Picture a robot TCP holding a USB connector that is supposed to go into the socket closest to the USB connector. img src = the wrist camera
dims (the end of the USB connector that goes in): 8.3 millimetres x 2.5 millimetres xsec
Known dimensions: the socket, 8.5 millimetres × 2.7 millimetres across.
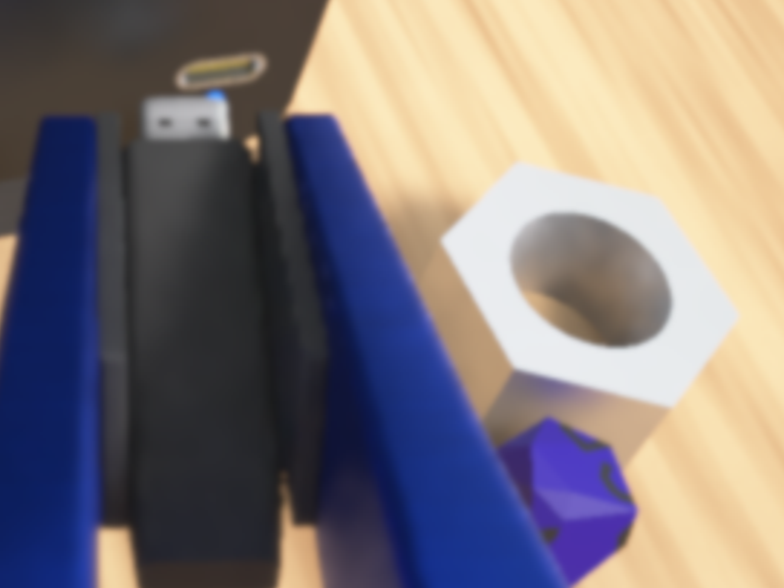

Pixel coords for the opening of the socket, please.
(221, 71)
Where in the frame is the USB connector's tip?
(182, 105)
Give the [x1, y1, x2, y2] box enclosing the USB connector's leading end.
[140, 96, 225, 114]
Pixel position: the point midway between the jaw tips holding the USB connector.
(186, 188)
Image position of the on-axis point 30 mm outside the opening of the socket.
(343, 315)
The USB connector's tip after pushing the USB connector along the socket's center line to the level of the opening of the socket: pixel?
(167, 72)
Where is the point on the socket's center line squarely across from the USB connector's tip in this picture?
(237, 103)
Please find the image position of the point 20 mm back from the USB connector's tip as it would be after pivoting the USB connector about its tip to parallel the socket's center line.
(260, 270)
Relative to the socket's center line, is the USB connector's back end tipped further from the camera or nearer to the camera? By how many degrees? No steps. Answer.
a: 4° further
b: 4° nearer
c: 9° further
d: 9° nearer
d
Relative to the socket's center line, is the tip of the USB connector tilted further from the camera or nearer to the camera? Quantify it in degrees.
9° further
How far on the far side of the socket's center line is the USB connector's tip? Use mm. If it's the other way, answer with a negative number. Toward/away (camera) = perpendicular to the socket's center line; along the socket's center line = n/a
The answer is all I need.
-3.8
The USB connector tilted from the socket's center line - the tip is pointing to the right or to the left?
Right
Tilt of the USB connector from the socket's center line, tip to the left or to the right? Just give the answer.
Right
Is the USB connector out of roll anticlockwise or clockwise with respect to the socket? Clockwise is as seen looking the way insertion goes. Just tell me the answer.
Anticlockwise
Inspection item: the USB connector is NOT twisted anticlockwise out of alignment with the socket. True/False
False
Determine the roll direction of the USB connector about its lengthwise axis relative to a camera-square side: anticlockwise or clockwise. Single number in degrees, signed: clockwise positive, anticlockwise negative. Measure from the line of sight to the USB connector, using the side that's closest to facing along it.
4
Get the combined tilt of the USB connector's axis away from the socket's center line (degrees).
18
